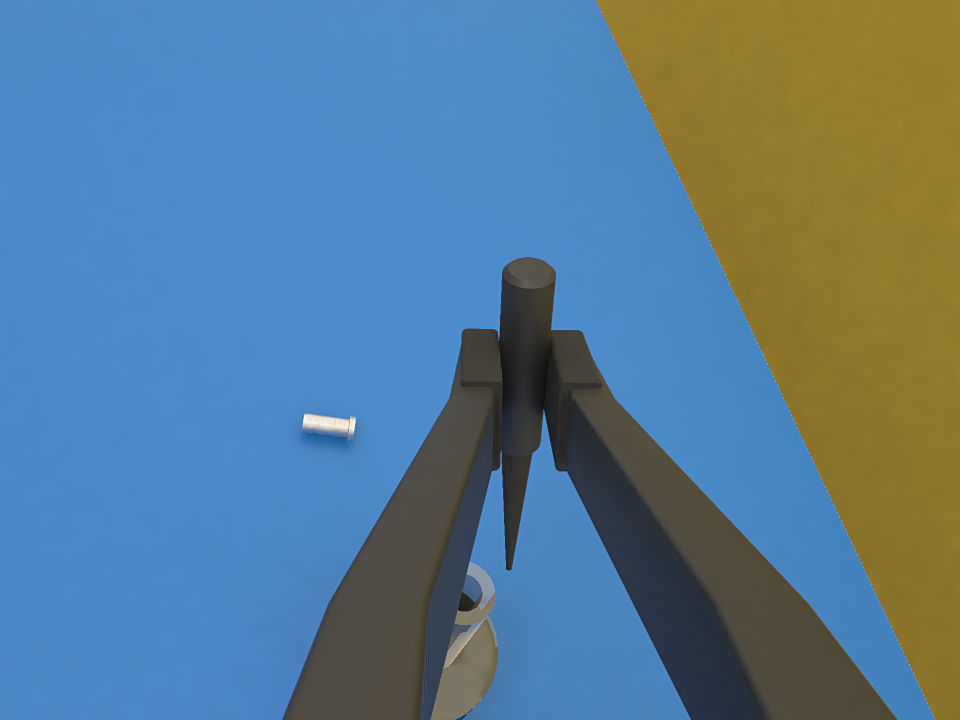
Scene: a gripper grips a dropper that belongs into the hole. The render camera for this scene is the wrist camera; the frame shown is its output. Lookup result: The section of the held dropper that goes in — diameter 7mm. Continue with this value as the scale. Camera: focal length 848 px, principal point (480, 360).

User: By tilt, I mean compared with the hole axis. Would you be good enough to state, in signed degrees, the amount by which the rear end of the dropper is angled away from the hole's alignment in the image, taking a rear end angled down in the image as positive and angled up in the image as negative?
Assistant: -16°
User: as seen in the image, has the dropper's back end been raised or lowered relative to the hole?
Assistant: it's been raised.
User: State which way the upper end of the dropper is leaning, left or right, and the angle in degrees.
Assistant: Left, 12 degrees
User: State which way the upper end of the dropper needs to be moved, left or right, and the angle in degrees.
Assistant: Right, 12 degrees
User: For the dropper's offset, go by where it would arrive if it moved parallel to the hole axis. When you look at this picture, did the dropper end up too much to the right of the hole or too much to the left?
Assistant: right
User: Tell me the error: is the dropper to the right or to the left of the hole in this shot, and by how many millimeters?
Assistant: To the right, 8.5 millimeters
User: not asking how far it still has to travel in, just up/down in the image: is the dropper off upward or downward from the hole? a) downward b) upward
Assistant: b
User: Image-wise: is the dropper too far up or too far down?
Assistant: Too far up
